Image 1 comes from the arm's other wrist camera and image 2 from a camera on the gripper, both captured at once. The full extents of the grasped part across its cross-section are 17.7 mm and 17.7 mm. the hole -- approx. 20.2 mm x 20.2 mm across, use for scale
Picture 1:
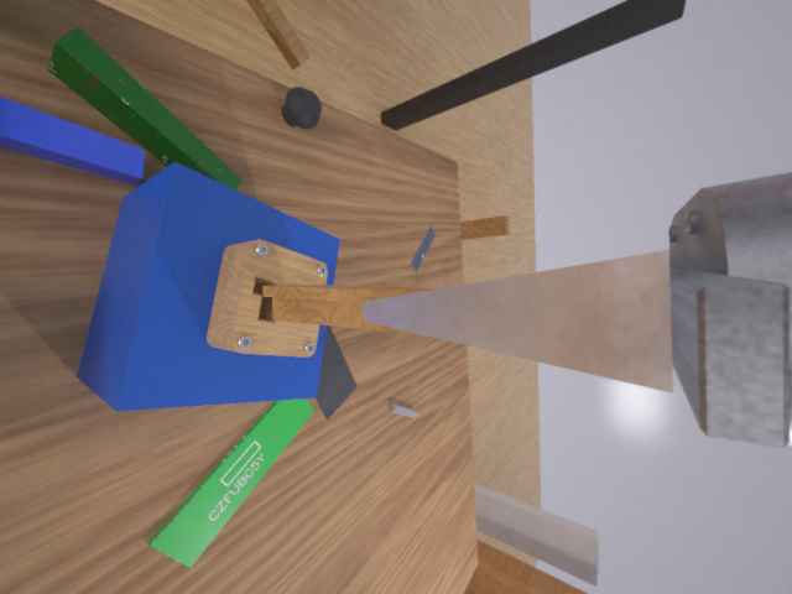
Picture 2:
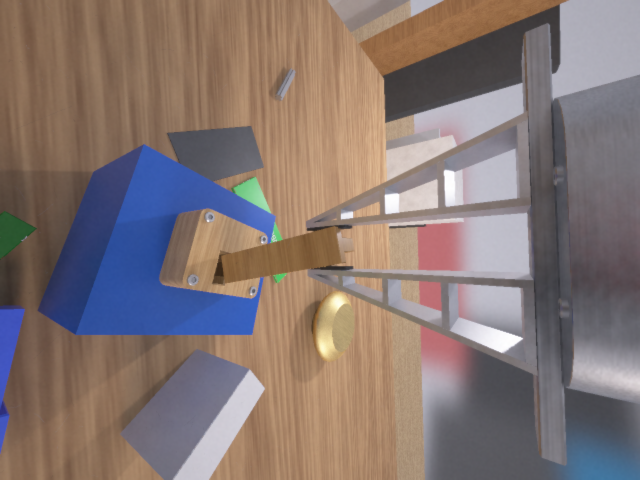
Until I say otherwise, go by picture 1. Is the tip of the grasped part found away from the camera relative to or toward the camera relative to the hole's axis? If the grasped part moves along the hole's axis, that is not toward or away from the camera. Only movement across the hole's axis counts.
Away
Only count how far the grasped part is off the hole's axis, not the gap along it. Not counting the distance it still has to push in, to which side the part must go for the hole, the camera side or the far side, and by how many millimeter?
To the camera side, 1 mm.
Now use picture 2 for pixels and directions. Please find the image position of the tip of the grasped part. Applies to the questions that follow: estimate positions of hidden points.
[233, 268]
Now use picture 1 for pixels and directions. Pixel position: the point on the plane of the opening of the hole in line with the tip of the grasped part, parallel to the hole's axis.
[273, 301]
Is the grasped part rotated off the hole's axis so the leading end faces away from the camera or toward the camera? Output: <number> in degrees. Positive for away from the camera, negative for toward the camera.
-10.4
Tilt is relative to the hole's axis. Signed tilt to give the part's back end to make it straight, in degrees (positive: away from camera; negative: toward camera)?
-10.4°
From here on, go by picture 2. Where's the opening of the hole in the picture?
[230, 270]
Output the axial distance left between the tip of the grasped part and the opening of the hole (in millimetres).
3 mm
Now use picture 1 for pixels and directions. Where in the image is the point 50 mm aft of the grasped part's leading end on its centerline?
[358, 307]
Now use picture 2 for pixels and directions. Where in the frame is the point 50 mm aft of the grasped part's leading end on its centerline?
[293, 255]
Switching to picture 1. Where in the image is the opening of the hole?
[271, 301]
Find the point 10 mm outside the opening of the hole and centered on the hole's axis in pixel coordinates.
[282, 301]
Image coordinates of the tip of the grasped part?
[277, 301]
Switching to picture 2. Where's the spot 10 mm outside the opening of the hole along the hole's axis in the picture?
[239, 270]
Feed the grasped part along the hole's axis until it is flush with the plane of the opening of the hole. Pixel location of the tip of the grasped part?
[230, 268]
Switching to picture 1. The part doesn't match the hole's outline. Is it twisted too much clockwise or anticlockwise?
anticlockwise
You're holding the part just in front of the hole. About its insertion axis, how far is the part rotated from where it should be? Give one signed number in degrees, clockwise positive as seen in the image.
-16.6°
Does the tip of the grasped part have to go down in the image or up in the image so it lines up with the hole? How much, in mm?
0 mm
